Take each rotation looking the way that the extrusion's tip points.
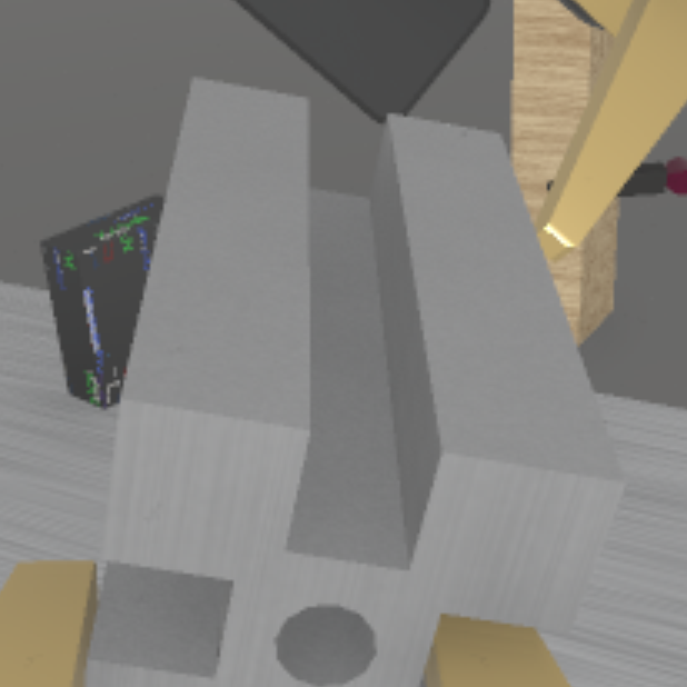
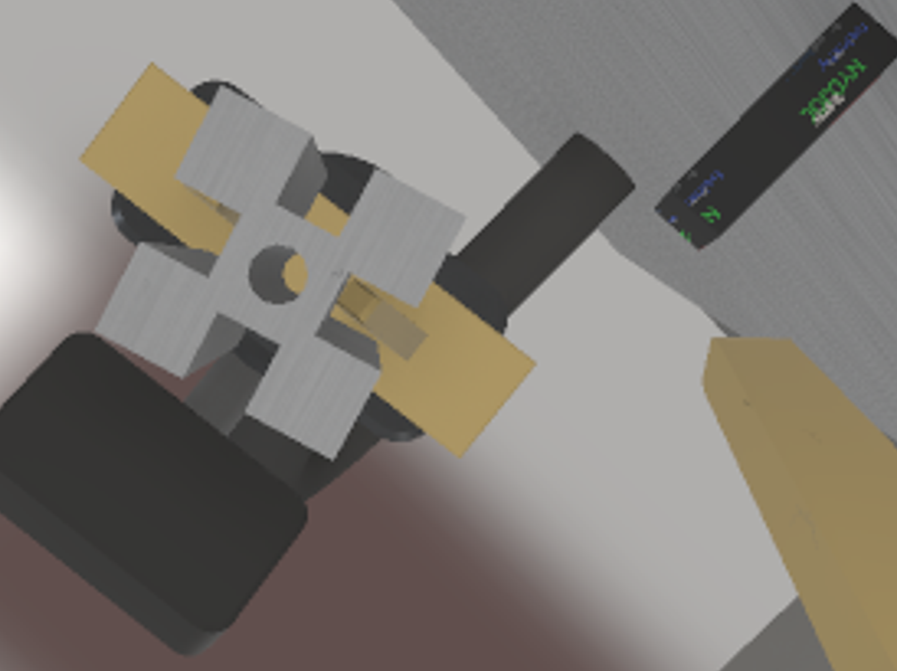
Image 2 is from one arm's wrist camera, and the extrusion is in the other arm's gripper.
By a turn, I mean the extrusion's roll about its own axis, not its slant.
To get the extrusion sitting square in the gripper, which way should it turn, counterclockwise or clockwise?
Counterclockwise
